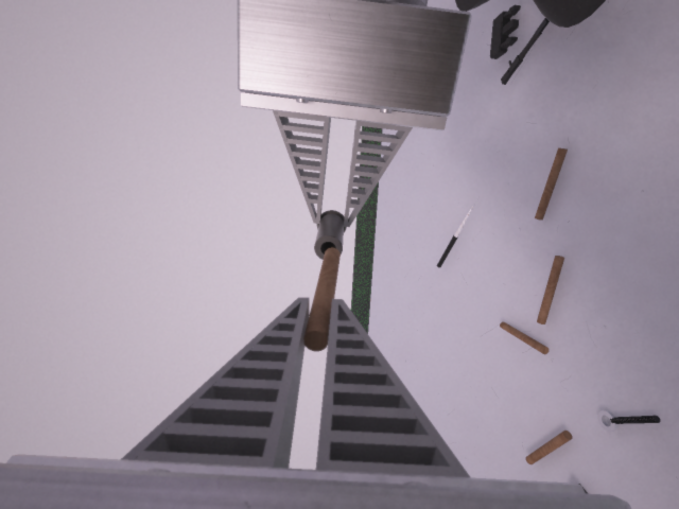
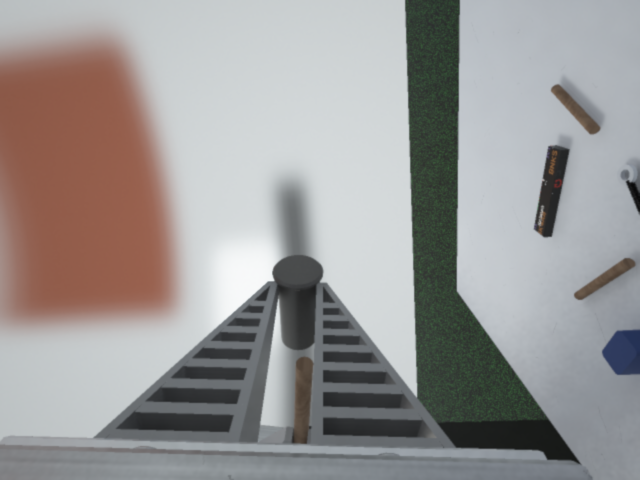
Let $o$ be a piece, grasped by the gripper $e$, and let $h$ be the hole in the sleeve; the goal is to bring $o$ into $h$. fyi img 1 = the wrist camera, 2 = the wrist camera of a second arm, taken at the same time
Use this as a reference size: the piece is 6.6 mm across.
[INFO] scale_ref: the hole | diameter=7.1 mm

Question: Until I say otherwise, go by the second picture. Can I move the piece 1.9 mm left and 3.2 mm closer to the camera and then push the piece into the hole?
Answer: No. That move goes the wrong way. Swing the piece's rear end 2° farther from the camera, pivoting on its tip. Move the piece 1.9 mm left and 3.2 mm farther from the camera. Then slide it straight in.
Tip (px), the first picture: [332, 255]
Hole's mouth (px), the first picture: [328, 248]
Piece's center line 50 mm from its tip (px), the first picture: [318, 325]
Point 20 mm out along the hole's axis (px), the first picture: [325, 270]
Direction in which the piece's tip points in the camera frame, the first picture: [0.06, -0.38, 0.92]
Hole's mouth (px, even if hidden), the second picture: [299, 335]
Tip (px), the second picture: [304, 364]
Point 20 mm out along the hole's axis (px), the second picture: [299, 369]
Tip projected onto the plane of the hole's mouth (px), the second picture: [304, 342]
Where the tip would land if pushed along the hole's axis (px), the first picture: [333, 243]
